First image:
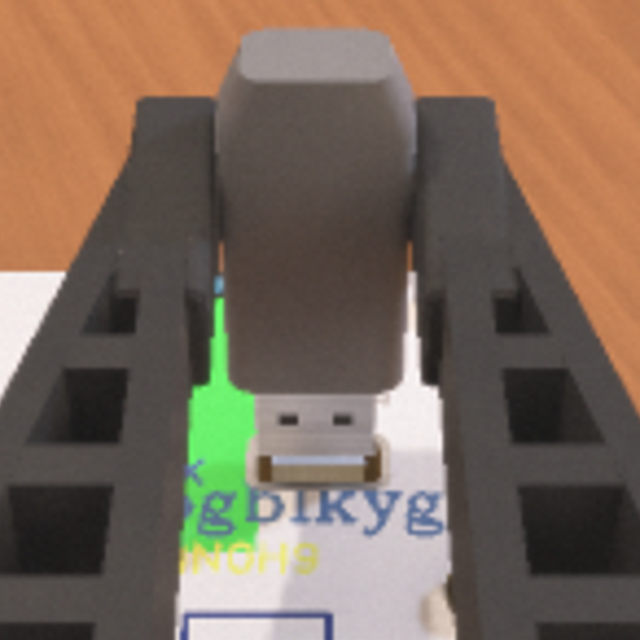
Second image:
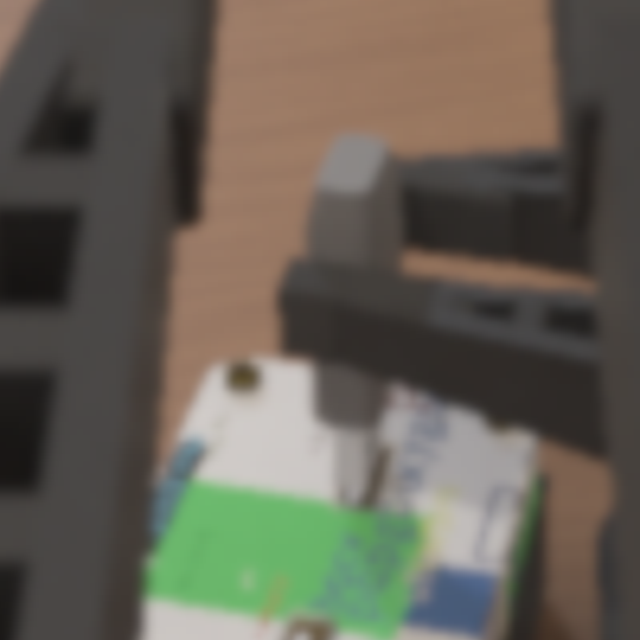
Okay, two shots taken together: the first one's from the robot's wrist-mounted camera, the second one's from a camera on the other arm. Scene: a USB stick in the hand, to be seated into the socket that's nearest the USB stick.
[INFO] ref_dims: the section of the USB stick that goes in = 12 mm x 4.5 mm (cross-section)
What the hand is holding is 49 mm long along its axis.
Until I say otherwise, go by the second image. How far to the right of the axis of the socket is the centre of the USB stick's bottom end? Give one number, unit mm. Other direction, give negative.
-0.7

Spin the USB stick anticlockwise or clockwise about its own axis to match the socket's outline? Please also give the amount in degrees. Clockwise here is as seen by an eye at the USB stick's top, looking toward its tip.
0.0°

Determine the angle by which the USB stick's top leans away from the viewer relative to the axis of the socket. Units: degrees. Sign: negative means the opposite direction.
0.0

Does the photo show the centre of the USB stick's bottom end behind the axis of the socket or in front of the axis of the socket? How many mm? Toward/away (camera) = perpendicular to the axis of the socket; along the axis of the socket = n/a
0.1 mm in front
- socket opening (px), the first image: (318, 461)
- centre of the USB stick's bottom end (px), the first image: (315, 439)
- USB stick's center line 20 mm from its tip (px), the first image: (315, 301)
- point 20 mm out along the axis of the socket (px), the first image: (318, 325)
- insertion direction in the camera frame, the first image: [0.00, 0.79, 0.62]
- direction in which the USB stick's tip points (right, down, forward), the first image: [0.00, 0.79, 0.62]
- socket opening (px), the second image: (366, 473)
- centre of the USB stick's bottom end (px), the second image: (360, 460)
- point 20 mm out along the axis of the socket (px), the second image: (363, 358)
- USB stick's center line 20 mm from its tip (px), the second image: (357, 344)
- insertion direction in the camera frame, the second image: [0.02, 0.90, 0.44]
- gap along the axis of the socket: 2.6 mm
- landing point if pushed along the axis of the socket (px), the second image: (361, 474)
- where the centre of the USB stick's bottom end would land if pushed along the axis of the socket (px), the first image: (315, 456)
